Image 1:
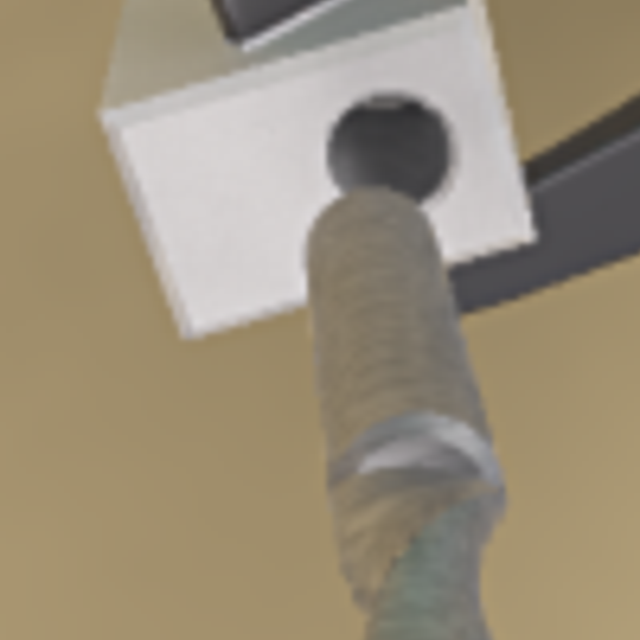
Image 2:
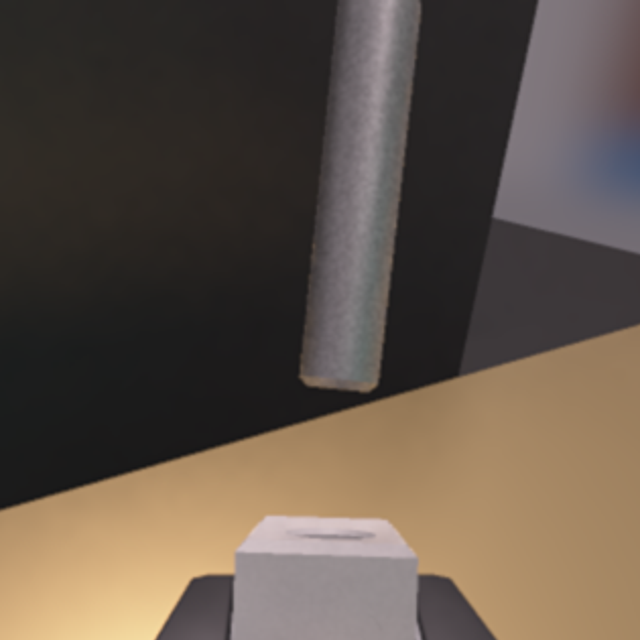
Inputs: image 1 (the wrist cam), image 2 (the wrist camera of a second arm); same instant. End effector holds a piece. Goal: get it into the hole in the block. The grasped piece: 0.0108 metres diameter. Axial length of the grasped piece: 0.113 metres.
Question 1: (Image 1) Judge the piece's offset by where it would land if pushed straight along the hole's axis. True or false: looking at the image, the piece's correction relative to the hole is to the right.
True

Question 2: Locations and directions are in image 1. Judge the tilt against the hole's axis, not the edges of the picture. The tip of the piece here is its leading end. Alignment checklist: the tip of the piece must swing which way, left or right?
right

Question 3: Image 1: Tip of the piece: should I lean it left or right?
Right.

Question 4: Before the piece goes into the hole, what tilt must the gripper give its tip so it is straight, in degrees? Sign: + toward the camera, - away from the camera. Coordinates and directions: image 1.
+5°
